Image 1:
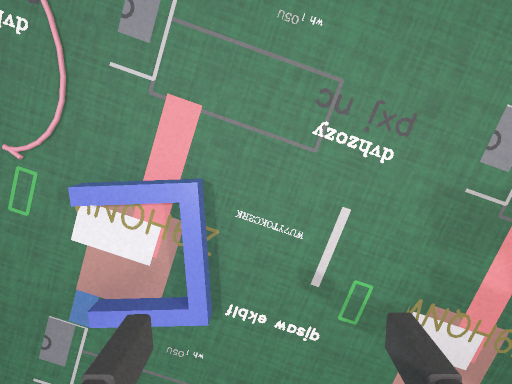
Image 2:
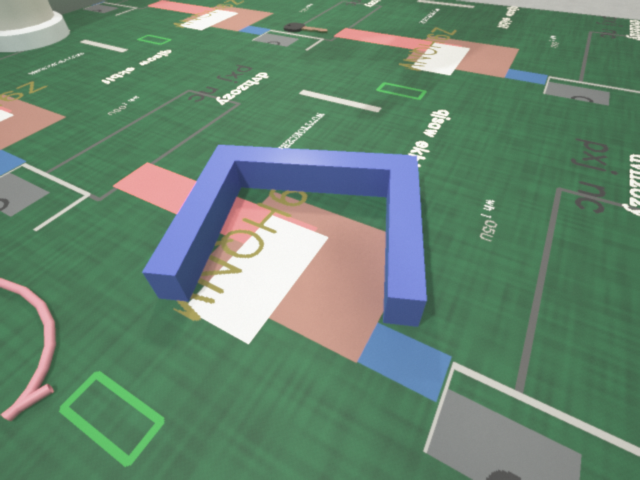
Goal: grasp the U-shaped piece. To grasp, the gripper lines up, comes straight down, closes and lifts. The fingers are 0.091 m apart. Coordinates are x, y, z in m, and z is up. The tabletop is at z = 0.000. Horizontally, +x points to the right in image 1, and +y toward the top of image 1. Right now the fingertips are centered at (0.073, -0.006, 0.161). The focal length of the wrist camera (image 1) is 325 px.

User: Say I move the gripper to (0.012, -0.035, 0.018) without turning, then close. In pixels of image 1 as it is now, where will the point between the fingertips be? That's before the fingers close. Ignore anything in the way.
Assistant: (194, 256)

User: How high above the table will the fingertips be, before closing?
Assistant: 0.018 m

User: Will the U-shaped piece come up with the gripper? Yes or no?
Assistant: Yes

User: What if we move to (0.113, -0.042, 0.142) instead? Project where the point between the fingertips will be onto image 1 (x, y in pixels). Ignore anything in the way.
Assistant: (354, 376)

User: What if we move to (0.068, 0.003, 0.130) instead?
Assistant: (258, 274)

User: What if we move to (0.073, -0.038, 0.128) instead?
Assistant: (266, 346)

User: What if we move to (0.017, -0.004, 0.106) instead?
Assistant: (166, 266)
